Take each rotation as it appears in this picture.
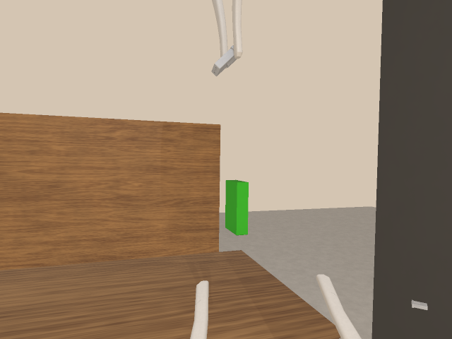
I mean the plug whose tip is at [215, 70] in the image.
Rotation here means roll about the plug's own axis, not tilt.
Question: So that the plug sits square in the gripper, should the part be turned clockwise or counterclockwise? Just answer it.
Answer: clockwise
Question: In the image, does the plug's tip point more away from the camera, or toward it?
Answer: toward
